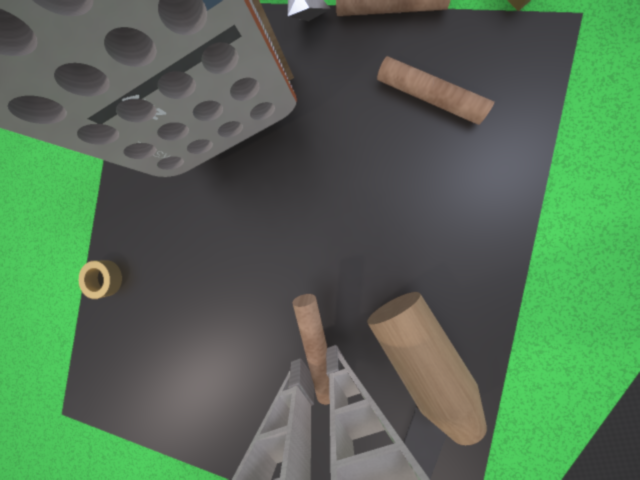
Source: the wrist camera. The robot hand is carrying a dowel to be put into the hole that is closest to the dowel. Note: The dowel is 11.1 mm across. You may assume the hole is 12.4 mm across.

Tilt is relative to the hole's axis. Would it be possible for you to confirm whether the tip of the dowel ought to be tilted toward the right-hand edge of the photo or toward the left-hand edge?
It ought to be tilted toward the left-hand edge.
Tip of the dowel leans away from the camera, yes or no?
No
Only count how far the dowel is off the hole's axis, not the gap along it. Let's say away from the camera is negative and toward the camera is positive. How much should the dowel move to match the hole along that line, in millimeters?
+3.5 mm
